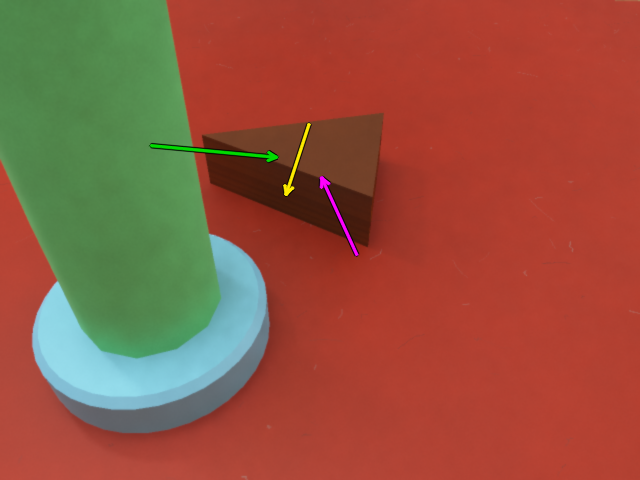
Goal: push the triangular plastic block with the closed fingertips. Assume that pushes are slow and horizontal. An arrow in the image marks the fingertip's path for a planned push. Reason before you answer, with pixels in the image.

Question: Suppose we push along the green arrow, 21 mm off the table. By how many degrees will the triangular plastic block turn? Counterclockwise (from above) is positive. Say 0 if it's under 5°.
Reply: Center of mass: [318, 170]
Path: [151, 145] to [276, 157]
Looking along the push, its line passes 1 mm left of the center of mass.
That leaves almost no lever to turn it.
Answer: 0
